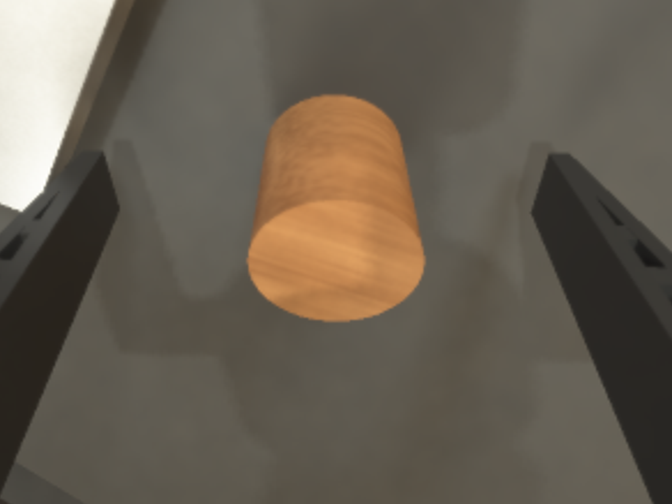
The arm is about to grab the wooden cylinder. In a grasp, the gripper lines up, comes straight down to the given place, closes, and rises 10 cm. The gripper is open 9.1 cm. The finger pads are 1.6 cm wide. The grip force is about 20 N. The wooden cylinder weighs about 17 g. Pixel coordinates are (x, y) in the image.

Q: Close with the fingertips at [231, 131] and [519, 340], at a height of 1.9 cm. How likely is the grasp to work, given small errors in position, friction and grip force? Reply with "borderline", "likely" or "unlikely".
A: likely
